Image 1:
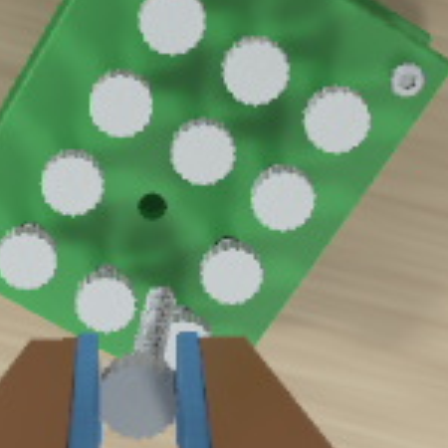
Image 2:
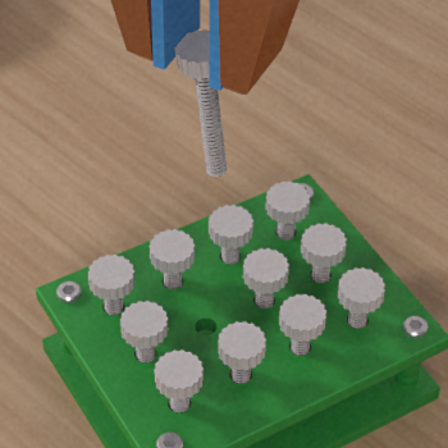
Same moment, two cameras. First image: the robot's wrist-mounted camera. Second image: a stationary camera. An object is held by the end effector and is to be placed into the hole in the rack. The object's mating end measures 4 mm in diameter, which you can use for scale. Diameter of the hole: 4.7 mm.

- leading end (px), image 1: [161, 298]
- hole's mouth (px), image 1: [152, 206]
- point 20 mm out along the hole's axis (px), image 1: [154, 252]
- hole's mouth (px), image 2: [206, 326]
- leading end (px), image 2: [217, 170]
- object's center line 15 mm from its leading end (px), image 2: [209, 110]
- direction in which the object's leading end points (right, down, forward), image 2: [0.07, 0.71, 0.70]
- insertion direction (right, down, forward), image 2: [-0.02, 0.67, 0.74]
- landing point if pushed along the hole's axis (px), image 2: [215, 317]
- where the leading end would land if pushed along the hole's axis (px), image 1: [155, 187]
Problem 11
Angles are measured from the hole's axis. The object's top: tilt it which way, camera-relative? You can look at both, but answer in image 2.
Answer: Toward the camera.
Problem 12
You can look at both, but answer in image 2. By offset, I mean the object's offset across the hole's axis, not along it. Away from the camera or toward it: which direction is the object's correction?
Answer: Toward the camera.
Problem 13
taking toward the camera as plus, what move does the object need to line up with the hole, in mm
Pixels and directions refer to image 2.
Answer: +2.6 mm
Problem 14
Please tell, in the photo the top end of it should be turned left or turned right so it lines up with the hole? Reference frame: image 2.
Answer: right
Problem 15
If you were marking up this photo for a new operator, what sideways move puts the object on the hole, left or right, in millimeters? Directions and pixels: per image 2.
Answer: Left, 2.0 mm
